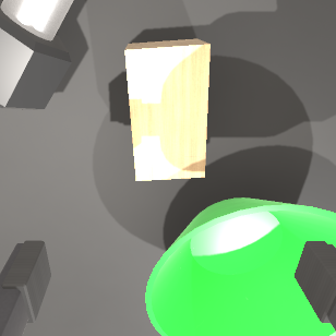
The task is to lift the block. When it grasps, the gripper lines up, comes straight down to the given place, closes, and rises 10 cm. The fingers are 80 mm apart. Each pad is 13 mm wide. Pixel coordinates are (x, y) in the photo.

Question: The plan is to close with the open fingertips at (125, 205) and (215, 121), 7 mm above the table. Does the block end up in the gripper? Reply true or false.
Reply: false
